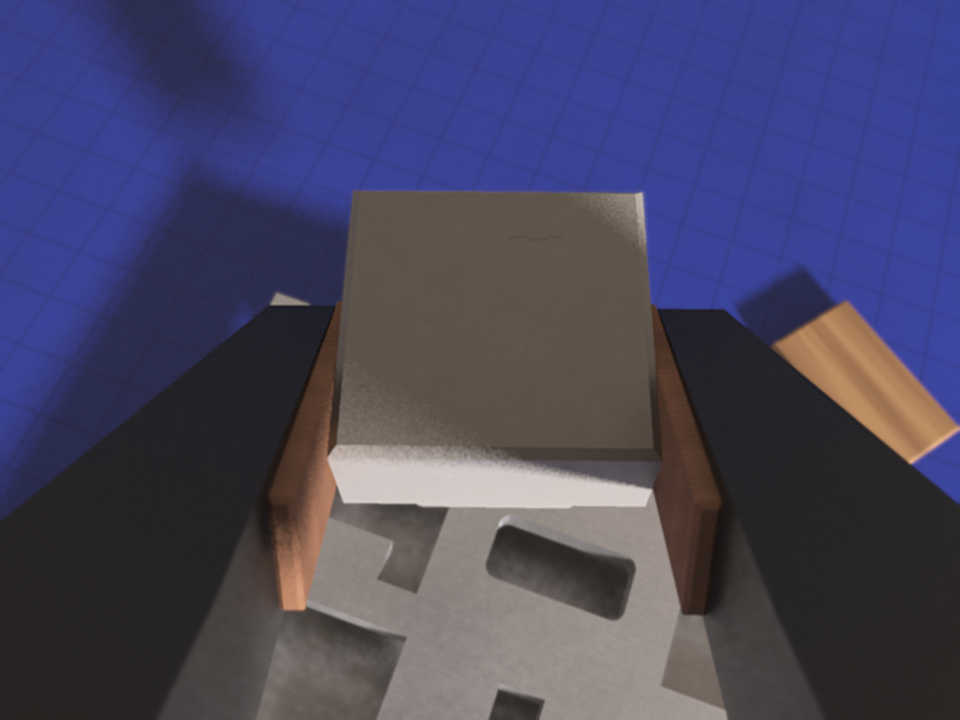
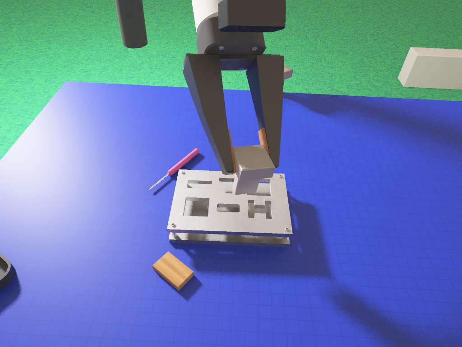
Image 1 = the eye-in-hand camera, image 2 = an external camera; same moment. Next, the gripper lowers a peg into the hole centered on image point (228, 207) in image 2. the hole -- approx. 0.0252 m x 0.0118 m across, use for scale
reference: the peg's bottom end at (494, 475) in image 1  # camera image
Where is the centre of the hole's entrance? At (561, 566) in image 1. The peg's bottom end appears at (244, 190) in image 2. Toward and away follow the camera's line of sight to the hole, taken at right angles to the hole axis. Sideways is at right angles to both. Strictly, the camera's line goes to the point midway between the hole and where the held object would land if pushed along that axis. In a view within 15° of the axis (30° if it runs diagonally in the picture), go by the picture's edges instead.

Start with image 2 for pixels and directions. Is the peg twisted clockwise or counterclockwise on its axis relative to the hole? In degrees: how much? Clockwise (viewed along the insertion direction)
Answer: Counterclockwise, 18 degrees

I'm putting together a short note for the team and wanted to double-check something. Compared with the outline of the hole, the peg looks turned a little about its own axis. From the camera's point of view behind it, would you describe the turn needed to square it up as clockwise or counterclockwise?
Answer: Clockwise

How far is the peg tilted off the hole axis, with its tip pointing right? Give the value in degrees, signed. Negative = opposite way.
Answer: -6

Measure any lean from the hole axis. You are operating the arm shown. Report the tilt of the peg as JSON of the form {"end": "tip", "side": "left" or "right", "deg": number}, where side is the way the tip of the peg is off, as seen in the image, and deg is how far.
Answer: {"end": "tip", "side": "left", "deg": 6}

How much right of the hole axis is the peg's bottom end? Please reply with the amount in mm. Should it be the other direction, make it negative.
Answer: 16

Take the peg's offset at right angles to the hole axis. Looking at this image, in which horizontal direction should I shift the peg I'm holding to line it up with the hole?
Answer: To the left.
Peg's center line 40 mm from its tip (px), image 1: (495, 344)
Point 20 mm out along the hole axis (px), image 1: (582, 533)
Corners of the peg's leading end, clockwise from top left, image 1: (421, 448), (567, 449), (569, 504), (419, 502)
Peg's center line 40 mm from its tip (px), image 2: (251, 162)
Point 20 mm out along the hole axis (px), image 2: (228, 195)
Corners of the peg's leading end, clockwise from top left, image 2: (233, 188), (252, 186), (255, 192), (235, 194)
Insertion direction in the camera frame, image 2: [-0.03, 0.72, 0.69]
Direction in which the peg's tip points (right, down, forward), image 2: [-0.14, 0.72, 0.68]
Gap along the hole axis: 29 mm
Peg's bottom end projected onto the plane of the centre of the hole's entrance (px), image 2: (242, 208)
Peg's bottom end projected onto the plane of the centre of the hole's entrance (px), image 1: (476, 532)
